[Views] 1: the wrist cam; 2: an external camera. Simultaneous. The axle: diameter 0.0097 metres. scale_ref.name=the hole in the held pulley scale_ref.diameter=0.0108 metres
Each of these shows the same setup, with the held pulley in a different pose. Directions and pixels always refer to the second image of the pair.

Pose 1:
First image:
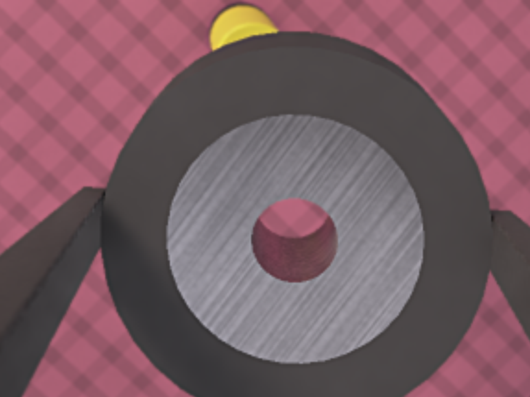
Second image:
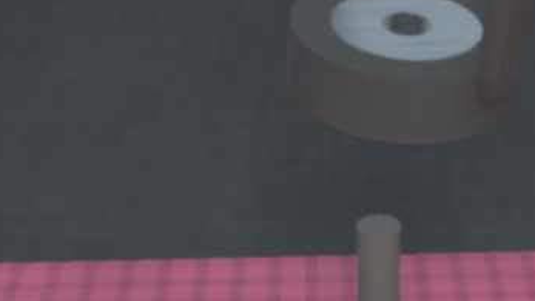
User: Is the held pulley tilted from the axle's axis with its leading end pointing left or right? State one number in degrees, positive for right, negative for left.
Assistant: -4
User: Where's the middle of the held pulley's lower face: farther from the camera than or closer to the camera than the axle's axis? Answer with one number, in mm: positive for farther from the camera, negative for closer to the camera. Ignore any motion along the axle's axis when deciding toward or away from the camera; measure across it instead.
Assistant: 5.1
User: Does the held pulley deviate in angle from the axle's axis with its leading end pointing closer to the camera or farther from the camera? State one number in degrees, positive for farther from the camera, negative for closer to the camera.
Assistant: 5
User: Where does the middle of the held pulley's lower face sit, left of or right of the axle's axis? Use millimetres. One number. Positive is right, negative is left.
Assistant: 4.7
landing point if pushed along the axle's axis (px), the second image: (399, 214)

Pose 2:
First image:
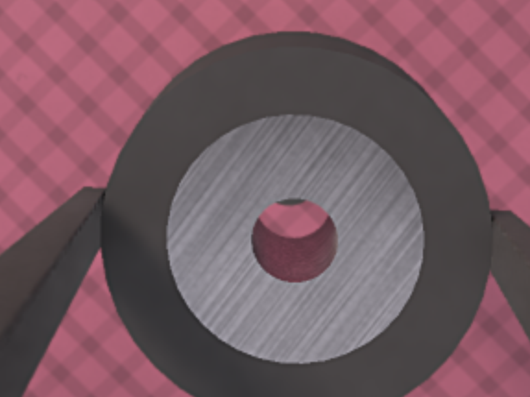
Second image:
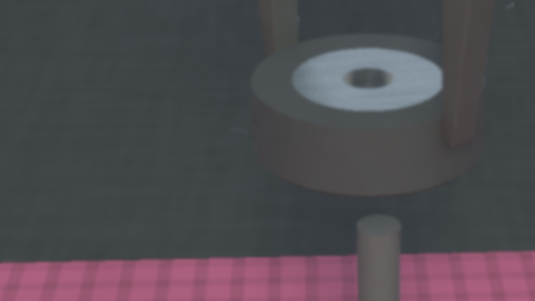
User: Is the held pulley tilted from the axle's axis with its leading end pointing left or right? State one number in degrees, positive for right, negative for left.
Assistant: 0
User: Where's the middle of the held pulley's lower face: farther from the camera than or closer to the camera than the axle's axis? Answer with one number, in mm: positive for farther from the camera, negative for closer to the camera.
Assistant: -1.8
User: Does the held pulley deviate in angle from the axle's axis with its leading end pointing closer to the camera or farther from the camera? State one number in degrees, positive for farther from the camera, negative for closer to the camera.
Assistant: 0
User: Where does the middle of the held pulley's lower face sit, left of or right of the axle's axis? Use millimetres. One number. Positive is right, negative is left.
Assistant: -2.1
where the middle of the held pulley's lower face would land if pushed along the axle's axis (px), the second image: (369, 229)

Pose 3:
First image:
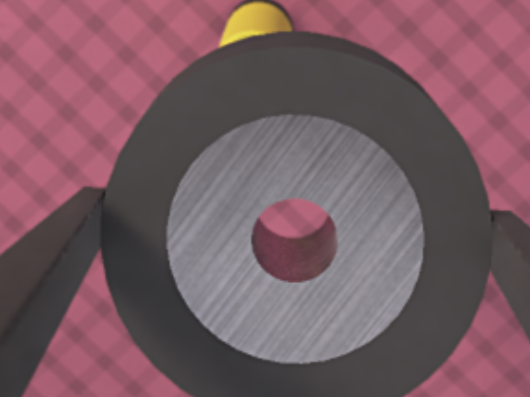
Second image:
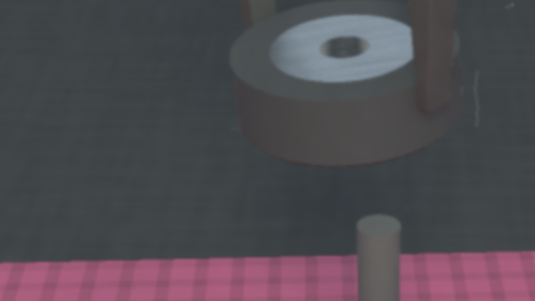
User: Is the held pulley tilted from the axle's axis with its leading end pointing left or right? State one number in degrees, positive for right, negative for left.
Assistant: 4
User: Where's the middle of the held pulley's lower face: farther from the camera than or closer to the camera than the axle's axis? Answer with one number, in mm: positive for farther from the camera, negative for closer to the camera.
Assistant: 6.5
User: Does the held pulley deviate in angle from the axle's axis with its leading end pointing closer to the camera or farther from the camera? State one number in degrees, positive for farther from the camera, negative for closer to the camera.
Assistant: 3
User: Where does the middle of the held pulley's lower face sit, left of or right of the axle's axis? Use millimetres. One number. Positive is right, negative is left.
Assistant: -6.0
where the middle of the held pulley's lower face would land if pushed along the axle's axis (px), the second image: (351, 211)

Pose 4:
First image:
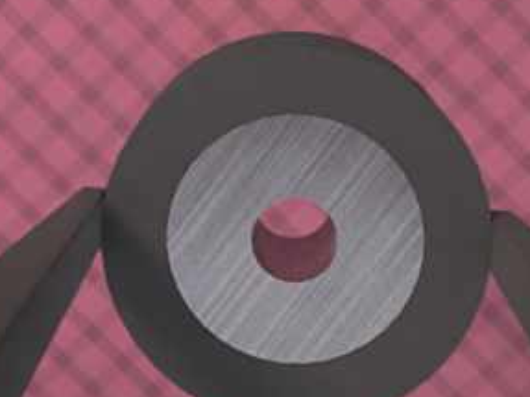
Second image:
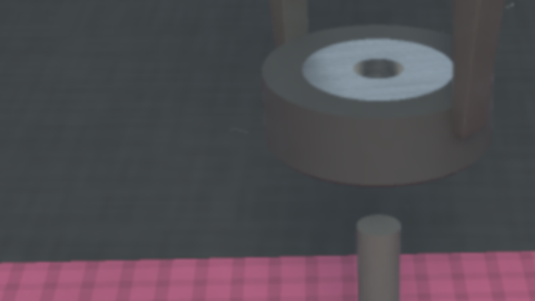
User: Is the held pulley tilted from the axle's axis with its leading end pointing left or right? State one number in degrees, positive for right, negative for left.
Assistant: 0
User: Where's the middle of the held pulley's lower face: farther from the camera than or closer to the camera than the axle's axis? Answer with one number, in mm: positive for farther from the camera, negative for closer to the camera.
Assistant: 0.0
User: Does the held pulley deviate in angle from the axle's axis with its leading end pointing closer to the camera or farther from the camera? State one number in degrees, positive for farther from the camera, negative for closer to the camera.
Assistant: 0
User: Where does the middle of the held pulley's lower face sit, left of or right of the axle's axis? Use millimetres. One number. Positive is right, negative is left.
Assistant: 0.0
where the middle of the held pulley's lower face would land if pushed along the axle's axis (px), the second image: (378, 225)
